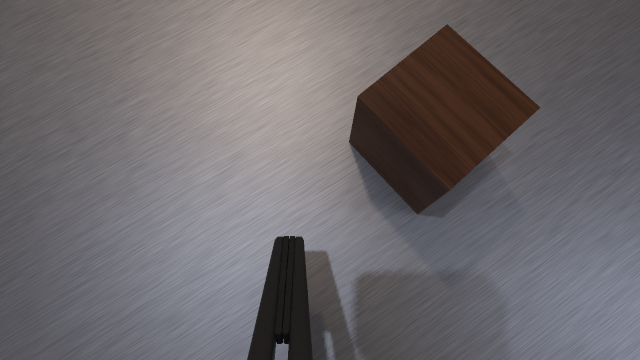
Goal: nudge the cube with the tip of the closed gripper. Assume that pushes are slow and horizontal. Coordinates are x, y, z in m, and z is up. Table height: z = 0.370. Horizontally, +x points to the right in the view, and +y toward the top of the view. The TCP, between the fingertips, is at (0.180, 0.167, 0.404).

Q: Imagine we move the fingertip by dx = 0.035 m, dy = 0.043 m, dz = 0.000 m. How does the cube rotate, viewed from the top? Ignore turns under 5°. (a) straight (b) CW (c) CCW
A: b

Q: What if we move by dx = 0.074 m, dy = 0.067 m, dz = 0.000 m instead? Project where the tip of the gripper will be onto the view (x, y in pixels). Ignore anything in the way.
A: (493, 59)

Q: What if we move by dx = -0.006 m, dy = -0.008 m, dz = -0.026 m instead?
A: (280, 269)

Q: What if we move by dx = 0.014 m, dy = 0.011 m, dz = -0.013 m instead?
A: (332, 213)

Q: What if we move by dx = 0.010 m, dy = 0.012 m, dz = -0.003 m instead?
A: (321, 207)

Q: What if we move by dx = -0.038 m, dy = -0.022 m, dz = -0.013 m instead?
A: (178, 310)
